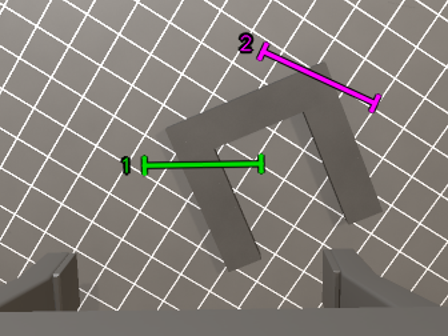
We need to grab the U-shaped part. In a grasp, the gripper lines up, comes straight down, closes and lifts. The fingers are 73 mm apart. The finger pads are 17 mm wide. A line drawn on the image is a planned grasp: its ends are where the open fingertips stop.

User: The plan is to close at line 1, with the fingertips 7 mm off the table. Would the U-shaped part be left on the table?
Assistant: No
